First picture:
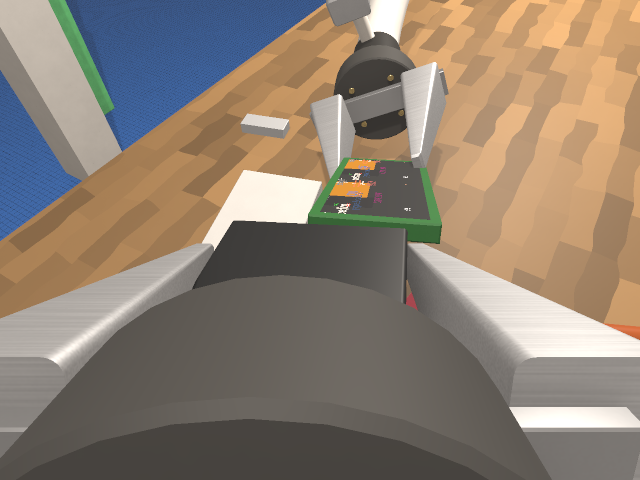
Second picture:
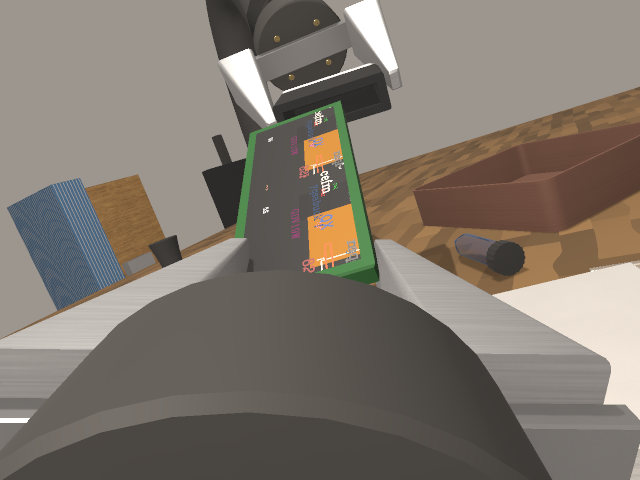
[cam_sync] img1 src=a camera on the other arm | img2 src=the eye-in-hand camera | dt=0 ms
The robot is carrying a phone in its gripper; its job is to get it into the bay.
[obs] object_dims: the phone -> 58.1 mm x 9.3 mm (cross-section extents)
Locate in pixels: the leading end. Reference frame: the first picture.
(372, 229)
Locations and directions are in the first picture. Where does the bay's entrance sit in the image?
(318, 247)
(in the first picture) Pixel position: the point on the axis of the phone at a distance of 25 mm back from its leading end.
(375, 212)
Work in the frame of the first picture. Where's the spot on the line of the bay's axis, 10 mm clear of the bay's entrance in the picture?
(322, 234)
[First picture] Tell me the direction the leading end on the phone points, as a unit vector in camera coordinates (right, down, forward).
[-0.16, 0.34, -0.93]
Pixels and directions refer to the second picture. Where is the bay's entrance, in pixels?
(331, 108)
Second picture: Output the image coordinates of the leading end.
(297, 123)
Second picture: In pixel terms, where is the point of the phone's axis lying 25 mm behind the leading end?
(297, 143)
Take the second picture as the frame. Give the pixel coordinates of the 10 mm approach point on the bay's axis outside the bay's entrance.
(331, 111)
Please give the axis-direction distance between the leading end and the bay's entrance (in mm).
15.0
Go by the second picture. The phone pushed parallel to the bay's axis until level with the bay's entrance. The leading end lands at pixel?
(299, 117)
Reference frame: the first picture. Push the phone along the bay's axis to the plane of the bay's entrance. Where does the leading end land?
(370, 249)
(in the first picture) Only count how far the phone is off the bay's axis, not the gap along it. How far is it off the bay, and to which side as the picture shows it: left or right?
21.0 mm to the right
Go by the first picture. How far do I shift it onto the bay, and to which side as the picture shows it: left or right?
21.0 mm to the left
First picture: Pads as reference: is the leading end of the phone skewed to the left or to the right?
Right
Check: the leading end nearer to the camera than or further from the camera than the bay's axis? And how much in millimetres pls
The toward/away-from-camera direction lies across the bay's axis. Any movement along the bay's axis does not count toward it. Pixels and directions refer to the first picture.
4.6 mm nearer
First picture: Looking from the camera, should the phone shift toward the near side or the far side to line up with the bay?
Far side
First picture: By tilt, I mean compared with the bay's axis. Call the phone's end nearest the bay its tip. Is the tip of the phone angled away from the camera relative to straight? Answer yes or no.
no
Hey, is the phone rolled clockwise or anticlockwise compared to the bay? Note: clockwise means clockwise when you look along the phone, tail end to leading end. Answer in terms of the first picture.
Anticlockwise
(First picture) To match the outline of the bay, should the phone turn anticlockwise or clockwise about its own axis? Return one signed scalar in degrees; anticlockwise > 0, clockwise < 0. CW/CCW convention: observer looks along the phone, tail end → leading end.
-2
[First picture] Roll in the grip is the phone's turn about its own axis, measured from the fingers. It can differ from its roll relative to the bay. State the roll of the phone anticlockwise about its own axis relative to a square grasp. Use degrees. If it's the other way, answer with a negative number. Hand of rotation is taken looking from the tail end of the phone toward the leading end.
20
